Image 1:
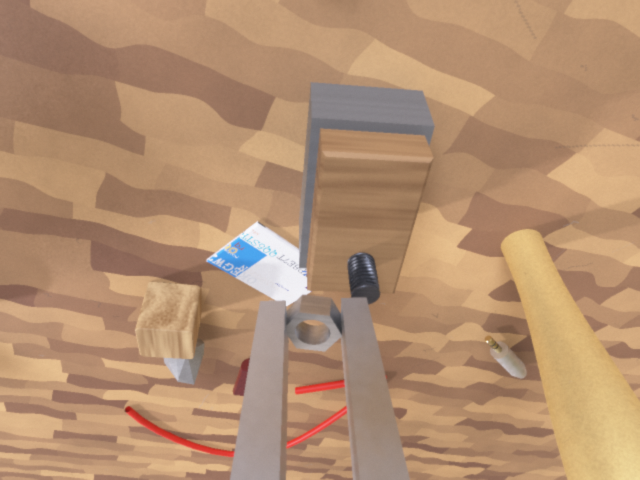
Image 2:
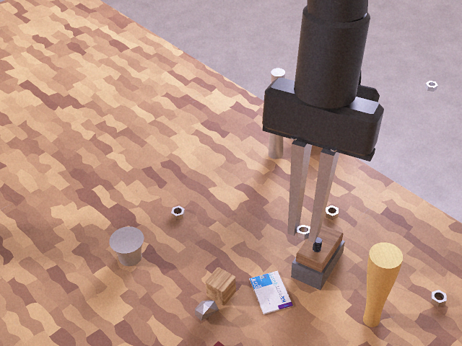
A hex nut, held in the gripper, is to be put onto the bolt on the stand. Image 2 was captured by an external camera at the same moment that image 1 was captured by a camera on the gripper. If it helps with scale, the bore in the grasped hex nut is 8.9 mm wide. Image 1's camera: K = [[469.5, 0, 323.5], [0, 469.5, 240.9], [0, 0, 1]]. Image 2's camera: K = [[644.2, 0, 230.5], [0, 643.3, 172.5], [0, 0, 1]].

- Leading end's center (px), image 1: (314, 313)
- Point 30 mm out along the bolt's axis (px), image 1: (381, 401)
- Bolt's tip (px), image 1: (365, 295)
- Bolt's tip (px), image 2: (318, 240)
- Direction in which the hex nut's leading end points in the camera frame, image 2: [0.03, 0.85, 0.52]
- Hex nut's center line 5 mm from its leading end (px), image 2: (303, 231)
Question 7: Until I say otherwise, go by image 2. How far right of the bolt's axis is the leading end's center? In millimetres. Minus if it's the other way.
-13.8
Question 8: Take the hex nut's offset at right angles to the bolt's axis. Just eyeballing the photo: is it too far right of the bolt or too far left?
It's too far left.
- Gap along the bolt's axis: 2.8 mm
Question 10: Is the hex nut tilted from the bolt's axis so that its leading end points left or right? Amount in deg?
5° right
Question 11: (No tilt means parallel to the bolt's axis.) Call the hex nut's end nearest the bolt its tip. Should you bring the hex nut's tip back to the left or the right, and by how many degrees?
The left, 5°
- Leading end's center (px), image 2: (303, 235)
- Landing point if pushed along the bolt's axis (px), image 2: (303, 237)
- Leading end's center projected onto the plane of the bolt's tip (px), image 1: (314, 305)
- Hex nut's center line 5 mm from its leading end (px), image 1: (313, 327)
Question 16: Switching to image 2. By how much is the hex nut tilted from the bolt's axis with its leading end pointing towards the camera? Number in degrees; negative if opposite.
8
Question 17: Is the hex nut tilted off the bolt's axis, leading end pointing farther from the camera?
No
